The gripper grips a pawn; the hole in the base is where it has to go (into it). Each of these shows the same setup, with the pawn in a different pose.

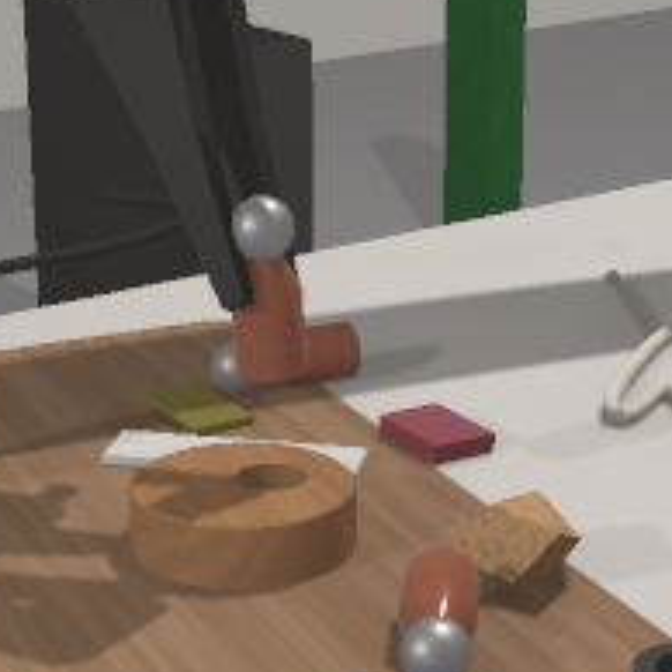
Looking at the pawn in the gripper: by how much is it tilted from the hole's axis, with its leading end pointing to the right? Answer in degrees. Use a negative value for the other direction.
+3

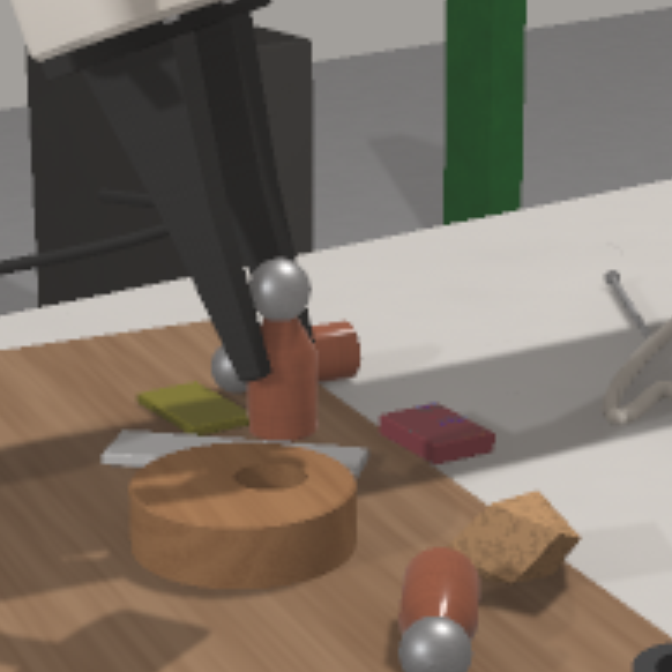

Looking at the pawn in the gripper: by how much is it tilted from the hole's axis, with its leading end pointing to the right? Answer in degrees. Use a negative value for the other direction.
+1

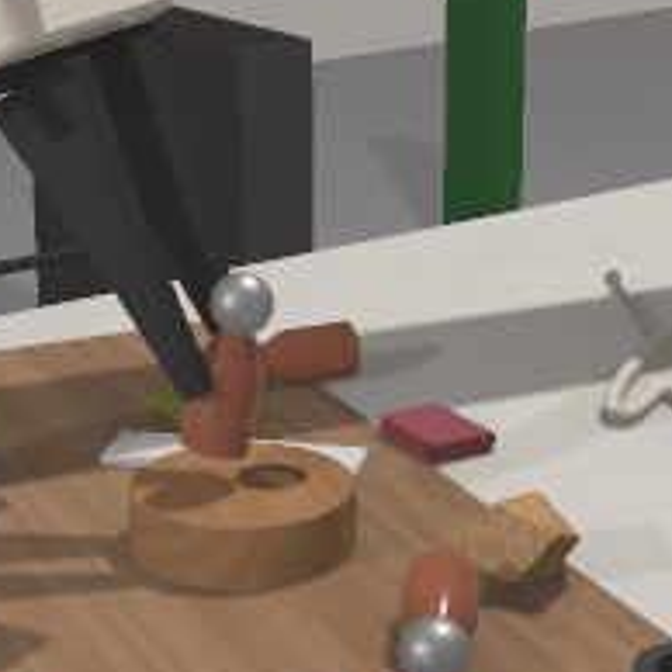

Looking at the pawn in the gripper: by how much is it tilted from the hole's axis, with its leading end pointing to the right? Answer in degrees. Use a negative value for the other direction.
-12
